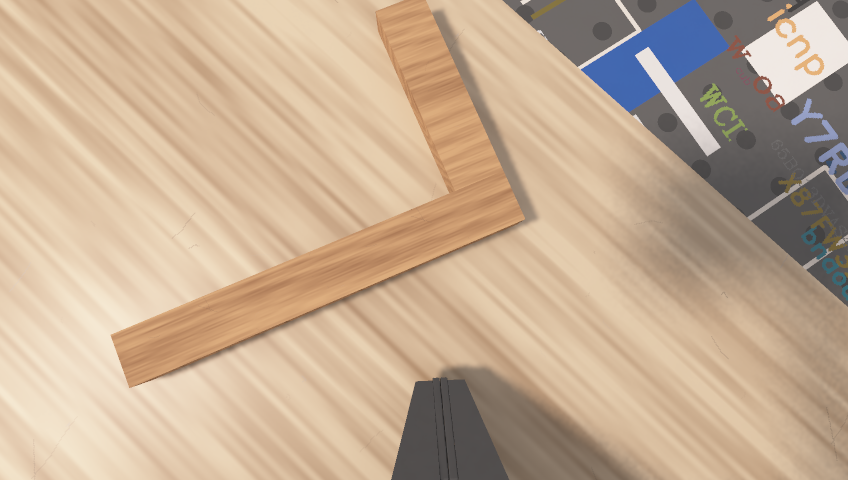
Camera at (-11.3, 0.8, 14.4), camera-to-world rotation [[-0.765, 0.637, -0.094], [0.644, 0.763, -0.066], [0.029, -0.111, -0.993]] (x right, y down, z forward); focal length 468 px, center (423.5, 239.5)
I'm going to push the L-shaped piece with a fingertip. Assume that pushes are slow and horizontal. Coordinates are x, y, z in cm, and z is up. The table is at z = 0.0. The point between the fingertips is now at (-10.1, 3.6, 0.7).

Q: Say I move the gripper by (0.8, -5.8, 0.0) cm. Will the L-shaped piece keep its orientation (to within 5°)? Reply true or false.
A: false

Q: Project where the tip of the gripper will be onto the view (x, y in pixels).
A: (290, 254)
